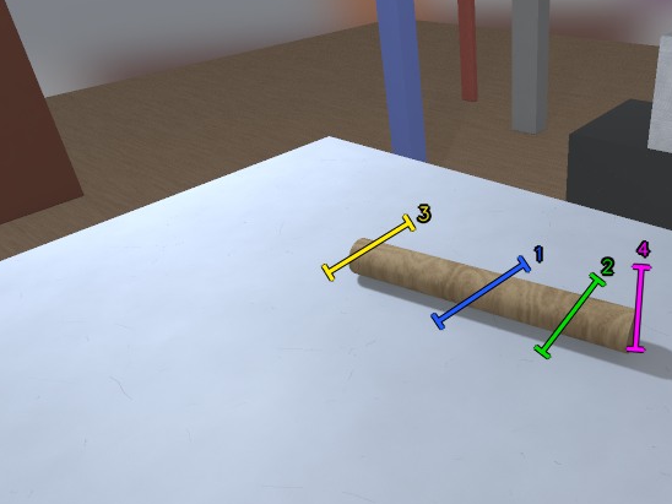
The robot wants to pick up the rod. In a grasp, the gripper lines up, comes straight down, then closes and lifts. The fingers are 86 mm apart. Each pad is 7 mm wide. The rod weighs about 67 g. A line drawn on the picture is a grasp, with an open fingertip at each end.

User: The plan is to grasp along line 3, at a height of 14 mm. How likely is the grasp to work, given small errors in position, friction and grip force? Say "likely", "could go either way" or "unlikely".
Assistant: unlikely
